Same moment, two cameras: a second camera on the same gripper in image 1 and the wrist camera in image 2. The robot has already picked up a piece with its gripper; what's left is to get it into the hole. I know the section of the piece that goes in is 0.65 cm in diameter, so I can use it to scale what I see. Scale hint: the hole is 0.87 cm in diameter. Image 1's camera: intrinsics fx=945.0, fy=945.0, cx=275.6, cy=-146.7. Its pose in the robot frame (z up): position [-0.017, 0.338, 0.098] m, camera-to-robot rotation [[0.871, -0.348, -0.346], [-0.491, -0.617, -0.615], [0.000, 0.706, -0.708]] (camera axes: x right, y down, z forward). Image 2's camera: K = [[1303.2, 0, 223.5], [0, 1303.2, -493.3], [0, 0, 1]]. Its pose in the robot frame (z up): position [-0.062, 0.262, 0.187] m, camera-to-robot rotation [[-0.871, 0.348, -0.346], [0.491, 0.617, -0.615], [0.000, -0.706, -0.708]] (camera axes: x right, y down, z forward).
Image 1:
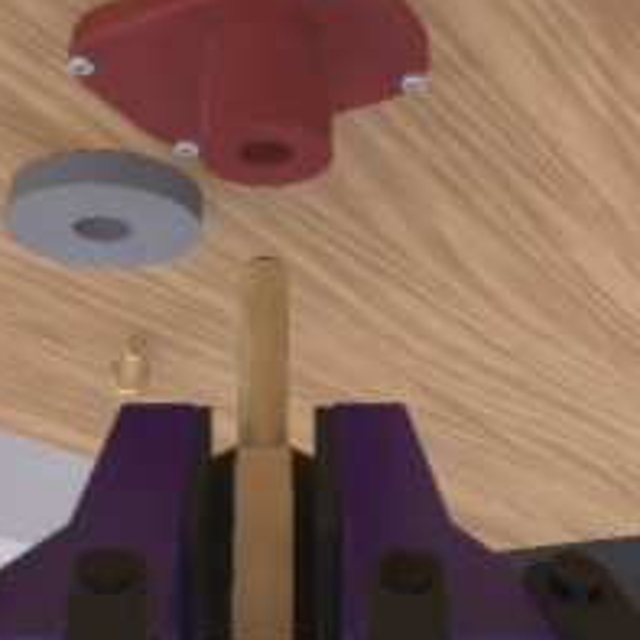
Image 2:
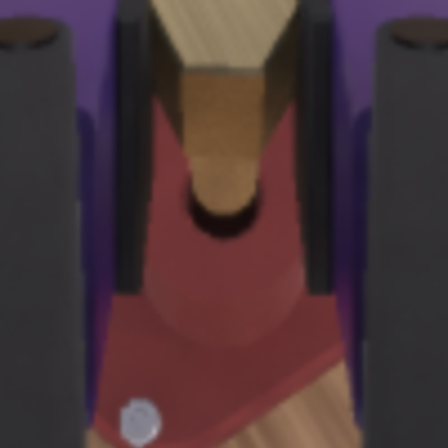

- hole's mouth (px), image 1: [266, 156]
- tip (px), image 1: [264, 264]
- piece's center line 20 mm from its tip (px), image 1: [263, 429]
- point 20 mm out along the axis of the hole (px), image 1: [265, 289]
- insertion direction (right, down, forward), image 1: [0.00, -0.71, 0.71]
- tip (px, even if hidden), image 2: [224, 180]
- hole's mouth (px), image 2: [223, 195]
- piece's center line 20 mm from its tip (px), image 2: [224, 104]
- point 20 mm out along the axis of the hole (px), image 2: [223, 130]
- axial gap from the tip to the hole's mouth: 18 mm
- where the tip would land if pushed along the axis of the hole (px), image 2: [224, 236]
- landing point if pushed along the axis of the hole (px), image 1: [265, 142]
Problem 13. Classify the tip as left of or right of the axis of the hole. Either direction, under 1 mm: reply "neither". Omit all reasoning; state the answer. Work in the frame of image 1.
neither
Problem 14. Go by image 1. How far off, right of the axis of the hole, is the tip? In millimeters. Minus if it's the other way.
0
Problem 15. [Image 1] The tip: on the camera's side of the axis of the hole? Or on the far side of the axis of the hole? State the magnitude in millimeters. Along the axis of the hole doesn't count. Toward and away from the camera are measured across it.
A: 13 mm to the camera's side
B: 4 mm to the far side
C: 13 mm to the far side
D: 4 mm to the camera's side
D
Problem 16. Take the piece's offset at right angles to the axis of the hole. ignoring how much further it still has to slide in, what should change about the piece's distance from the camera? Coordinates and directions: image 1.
make it farther
